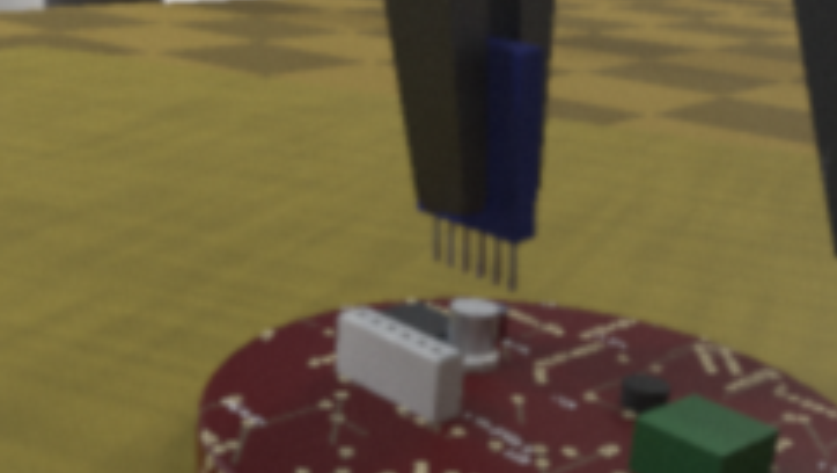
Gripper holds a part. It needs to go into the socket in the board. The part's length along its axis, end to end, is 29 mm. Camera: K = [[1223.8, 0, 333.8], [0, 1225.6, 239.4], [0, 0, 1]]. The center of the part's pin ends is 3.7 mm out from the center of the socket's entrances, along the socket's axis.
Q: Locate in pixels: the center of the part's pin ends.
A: (473, 274)

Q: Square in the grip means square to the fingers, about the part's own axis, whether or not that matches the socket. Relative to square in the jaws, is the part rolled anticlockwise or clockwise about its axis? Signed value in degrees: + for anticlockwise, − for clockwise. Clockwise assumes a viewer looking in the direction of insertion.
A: 0

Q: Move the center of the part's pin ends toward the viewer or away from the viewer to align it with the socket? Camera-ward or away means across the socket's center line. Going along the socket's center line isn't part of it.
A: toward

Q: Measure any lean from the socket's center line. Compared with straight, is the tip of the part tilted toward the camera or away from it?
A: The tip is tilted 4° away from the camera.

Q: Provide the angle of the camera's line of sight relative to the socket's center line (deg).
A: 69 deg

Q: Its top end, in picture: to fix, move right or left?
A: right

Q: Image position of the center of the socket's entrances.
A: (400, 331)

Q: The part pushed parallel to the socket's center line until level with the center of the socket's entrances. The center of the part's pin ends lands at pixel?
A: (470, 302)

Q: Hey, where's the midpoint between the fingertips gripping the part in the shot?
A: (479, 207)

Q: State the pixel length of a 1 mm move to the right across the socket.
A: 8.8

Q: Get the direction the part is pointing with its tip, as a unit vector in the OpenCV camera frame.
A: [0.02, 0.93, 0.36]
